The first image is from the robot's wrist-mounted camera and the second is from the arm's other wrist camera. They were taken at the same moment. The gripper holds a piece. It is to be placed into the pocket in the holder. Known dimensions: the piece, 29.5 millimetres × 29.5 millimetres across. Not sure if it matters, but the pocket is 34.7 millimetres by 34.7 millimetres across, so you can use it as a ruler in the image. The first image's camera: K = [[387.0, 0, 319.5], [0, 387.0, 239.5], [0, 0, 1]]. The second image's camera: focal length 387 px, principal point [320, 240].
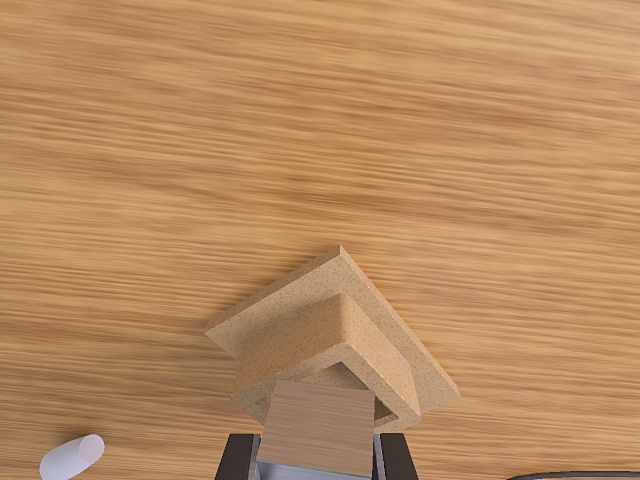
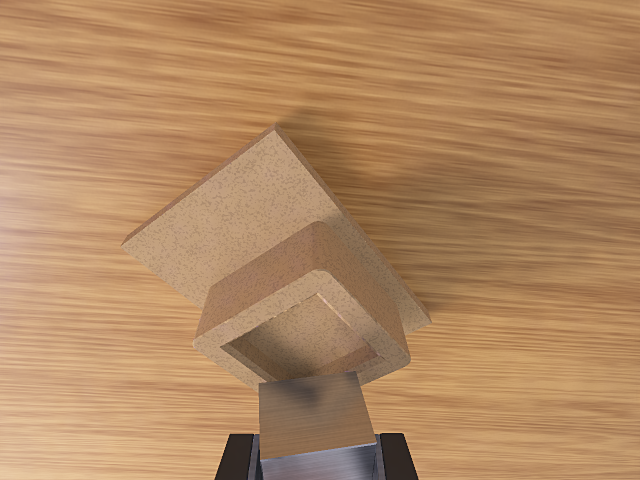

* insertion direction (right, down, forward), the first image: [0.02, -0.53, 0.85]
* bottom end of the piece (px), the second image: [308, 408]
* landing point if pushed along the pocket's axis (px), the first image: [325, 384]

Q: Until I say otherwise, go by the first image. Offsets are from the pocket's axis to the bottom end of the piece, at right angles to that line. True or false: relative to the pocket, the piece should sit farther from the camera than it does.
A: True

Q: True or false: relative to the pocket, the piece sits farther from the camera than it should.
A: False
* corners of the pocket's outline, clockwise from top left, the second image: [226, 347], [316, 298], [379, 360], [295, 398]
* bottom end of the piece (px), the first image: [325, 410]

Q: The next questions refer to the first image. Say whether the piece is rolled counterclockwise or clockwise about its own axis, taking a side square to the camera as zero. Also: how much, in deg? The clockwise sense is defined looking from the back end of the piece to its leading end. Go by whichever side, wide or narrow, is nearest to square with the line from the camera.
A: counterclockwise, 4°
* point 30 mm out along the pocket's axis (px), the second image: [304, 449]
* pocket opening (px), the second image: [304, 354]
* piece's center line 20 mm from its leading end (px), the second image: [317, 470]
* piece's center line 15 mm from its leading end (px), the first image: [318, 459]

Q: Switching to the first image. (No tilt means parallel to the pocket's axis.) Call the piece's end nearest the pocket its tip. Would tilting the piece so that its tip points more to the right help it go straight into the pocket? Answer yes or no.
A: no
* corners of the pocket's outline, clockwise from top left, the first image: [260, 402], [339, 365], [393, 417], [317, 447]
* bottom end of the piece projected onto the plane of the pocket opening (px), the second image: [308, 381]

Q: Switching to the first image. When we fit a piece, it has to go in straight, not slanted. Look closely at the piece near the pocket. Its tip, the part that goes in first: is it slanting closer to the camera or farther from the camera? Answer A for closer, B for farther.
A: A

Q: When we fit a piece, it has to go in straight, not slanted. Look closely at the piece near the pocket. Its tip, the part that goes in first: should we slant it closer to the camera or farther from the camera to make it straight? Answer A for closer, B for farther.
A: B
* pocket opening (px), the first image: [327, 410]

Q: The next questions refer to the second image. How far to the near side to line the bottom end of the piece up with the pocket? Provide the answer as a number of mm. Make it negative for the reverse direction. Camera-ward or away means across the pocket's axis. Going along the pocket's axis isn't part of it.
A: 14

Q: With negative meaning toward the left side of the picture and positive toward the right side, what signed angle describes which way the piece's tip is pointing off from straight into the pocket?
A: -7°

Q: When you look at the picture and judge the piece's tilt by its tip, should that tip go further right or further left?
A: The tip should go further right.
